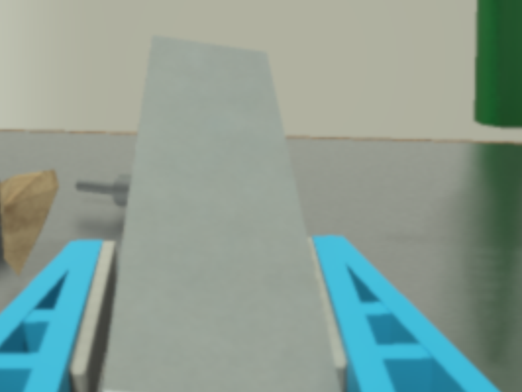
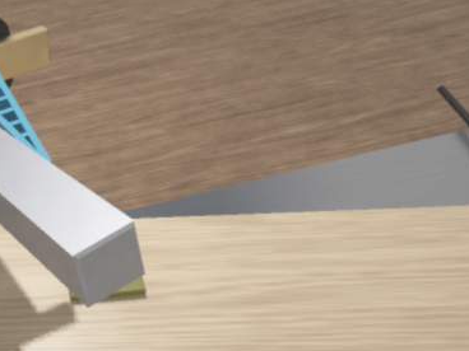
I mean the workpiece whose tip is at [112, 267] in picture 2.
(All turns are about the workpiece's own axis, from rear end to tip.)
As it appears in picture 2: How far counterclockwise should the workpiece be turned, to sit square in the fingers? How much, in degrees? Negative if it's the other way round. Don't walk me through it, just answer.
-10
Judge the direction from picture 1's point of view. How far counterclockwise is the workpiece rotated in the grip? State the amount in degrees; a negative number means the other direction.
-10
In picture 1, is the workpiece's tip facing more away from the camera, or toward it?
Away
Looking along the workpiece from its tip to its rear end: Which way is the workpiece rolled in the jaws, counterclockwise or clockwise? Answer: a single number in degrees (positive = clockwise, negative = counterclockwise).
-10
